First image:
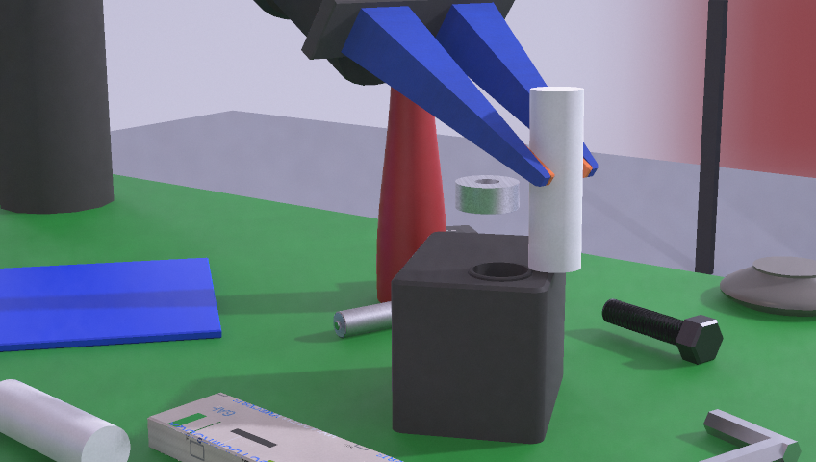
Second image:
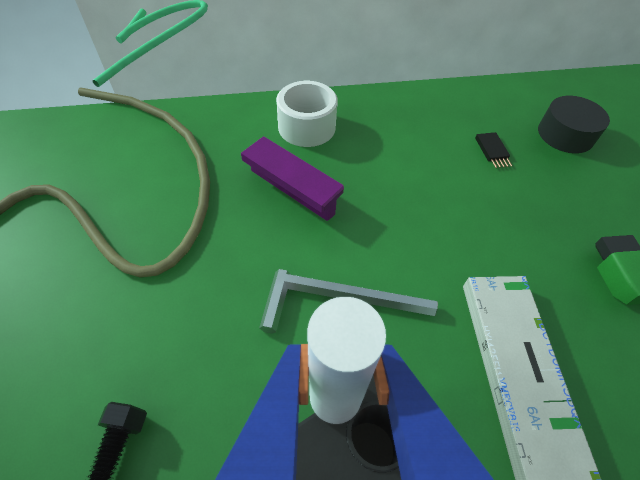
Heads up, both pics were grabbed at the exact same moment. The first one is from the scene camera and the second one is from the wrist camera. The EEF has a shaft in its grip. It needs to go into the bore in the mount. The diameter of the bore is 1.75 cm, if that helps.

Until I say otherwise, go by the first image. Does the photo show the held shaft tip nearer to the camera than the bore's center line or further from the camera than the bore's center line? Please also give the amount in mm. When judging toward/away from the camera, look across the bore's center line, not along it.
3 mm further
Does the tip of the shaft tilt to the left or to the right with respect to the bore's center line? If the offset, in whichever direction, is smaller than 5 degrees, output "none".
none
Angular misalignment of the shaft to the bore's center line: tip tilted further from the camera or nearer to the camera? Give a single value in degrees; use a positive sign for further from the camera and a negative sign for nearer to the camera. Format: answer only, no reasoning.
-2
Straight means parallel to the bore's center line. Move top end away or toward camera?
toward
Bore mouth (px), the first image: [500, 269]
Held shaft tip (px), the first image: [554, 266]
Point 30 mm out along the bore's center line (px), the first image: [501, 175]
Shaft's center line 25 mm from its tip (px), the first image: [555, 188]
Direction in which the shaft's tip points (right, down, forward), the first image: [0.01, 0.98, 0.20]
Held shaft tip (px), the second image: [335, 396]
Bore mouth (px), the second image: [379, 434]
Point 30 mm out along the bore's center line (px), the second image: [397, 410]
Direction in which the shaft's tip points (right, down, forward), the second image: [0.00, 0.55, 0.83]
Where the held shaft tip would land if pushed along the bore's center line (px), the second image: [335, 396]
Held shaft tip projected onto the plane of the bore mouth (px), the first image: [554, 268]
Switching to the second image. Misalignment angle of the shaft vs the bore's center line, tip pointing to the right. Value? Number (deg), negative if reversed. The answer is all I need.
1
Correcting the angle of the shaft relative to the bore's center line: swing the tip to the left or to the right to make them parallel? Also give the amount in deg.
1 degree left
